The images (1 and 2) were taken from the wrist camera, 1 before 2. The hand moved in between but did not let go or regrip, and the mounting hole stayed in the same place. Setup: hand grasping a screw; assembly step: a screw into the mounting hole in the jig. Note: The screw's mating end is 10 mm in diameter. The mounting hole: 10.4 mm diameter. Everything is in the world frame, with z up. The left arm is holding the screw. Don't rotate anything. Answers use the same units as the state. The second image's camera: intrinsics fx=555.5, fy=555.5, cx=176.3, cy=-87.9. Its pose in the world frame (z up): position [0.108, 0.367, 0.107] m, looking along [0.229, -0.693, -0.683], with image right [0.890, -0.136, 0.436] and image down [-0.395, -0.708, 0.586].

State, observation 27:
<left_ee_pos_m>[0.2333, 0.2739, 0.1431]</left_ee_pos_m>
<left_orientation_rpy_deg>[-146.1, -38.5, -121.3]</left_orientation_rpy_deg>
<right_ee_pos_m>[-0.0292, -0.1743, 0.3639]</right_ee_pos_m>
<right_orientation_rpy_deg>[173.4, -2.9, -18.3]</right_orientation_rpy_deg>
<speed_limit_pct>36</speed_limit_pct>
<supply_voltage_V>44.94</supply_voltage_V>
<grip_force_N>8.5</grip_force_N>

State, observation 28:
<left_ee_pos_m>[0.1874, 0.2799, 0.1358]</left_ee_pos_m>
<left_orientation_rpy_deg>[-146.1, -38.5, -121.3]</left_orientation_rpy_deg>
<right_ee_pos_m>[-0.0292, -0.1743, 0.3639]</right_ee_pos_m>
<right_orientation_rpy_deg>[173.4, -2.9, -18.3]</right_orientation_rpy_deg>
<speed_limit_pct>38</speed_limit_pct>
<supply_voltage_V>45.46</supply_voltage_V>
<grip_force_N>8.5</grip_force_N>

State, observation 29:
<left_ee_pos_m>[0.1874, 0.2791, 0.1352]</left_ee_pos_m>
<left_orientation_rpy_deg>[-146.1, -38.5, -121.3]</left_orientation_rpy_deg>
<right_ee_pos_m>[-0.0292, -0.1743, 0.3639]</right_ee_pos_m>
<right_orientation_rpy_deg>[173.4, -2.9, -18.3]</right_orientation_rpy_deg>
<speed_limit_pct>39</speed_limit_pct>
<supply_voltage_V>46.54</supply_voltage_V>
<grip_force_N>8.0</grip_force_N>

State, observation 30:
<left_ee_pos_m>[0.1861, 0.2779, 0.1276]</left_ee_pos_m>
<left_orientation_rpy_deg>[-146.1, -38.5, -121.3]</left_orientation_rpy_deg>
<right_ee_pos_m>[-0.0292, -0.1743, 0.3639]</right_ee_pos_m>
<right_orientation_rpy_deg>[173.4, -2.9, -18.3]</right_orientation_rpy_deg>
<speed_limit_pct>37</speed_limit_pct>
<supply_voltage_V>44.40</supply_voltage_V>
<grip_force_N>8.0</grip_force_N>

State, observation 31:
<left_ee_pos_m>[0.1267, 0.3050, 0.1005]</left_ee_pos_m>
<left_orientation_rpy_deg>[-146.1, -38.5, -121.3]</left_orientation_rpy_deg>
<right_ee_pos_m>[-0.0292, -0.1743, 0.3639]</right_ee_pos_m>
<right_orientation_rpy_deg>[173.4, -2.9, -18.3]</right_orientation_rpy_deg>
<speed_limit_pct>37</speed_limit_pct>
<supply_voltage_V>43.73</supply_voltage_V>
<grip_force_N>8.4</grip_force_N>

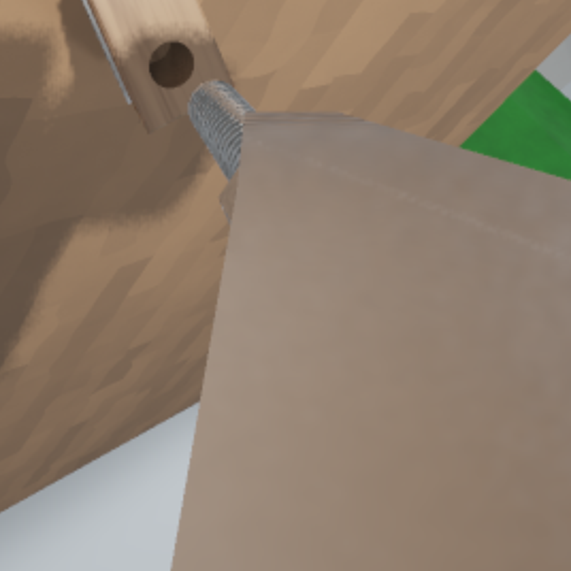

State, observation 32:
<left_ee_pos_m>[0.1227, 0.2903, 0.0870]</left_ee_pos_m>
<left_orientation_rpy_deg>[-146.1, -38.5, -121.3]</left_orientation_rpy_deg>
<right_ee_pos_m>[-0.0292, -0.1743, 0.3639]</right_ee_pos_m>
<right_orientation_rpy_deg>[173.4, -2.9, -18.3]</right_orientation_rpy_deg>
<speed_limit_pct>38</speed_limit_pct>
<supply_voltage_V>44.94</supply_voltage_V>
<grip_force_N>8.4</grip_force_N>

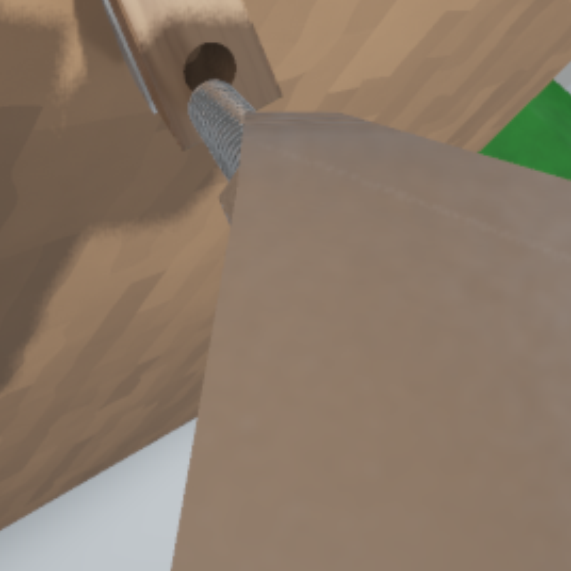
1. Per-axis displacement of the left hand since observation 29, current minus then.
[-0.0647, 0.0112, -0.0482]
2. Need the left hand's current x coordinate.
0.1227 m
